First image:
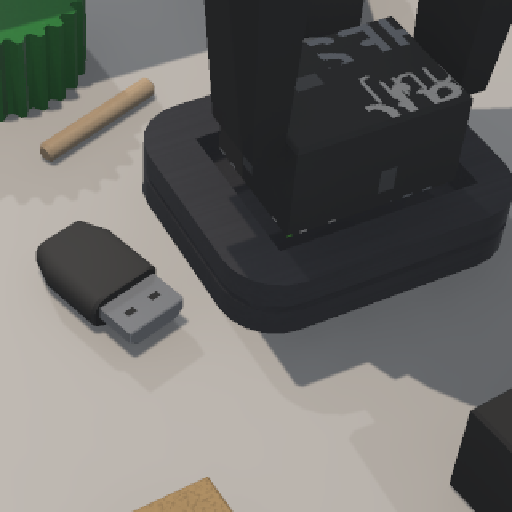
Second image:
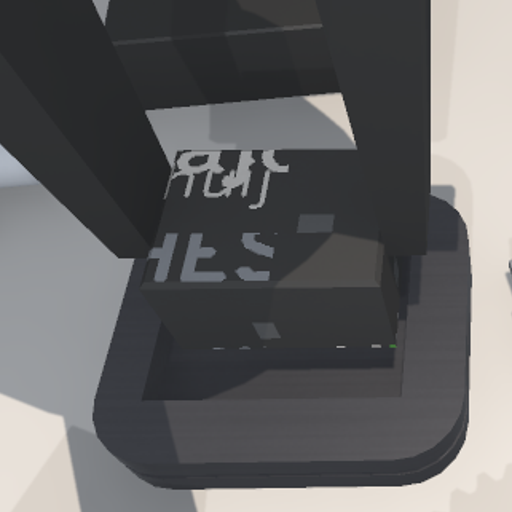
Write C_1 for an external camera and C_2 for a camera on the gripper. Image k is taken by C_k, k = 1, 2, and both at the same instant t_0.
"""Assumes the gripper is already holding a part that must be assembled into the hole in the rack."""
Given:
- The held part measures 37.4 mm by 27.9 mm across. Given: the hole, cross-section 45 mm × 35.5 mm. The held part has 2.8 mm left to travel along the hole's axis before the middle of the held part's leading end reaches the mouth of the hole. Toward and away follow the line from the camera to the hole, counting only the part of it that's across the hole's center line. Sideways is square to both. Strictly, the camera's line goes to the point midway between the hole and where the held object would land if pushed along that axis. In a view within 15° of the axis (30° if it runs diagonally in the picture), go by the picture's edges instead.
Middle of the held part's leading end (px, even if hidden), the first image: (334, 166)
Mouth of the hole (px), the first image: (334, 160)
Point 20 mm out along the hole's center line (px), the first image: (345, 84)
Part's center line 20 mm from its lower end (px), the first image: (345, 89)
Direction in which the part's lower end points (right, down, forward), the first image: [0.03, 0.70, 0.71]
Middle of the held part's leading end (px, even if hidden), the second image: (301, 282)
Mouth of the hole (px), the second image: (286, 309)
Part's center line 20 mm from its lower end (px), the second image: (275, 221)
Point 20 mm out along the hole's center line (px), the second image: (259, 251)
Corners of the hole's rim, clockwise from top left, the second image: (184, 230), (413, 228), (401, 397), (141, 400)
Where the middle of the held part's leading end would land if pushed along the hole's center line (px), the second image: (304, 289)
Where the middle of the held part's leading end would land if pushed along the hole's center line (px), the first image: (332, 176)

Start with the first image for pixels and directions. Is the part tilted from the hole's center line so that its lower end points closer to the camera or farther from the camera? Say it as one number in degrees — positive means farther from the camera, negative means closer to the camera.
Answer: 0.0

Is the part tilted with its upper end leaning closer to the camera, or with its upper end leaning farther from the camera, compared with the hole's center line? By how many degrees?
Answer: 0.0 degrees

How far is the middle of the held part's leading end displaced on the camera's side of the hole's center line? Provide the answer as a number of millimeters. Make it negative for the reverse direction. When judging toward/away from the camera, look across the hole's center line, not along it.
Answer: 5
